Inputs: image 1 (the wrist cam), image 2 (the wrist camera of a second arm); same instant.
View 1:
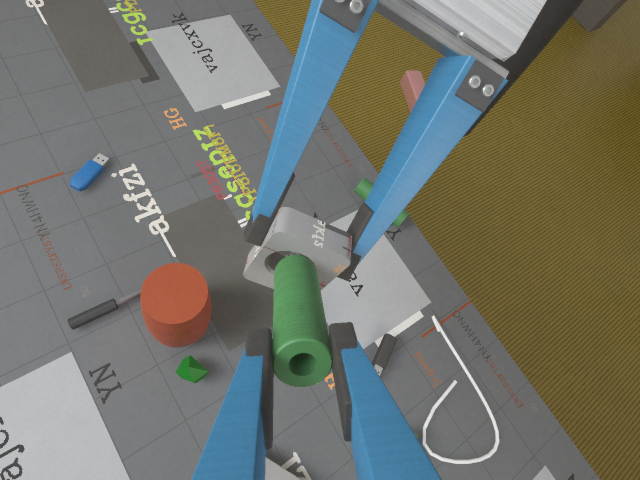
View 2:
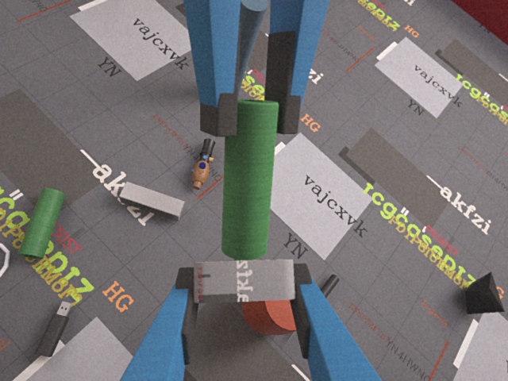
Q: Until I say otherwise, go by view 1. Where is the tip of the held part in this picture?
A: [295, 274]
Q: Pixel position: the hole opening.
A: [290, 266]
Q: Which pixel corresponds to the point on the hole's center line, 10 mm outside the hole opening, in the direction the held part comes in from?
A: [287, 282]
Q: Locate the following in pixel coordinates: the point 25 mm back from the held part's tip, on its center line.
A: [297, 300]
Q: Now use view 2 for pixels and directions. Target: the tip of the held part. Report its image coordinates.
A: [244, 248]
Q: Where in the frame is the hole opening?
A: [249, 260]
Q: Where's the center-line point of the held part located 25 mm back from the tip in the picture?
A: [246, 199]
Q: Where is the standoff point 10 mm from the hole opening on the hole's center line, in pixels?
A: [248, 239]
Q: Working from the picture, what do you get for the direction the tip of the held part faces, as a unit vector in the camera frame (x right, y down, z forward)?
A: [-0.06, 0.95, 0.32]
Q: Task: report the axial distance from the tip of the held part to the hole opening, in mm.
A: 6
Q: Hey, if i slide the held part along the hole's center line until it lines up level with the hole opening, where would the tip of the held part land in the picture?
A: [244, 260]
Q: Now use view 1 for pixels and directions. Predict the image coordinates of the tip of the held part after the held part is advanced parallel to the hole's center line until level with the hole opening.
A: [297, 265]
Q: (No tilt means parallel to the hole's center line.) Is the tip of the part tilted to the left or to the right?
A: The tip is tilted to the left.
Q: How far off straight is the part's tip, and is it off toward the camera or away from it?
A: 30°, away from the camera
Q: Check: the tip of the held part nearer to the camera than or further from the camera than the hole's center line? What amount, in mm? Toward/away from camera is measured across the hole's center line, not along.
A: 2 mm nearer
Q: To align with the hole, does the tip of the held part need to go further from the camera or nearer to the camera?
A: further
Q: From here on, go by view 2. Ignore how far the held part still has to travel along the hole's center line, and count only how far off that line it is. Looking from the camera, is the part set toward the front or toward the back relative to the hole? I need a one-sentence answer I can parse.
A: It is set toward the front.
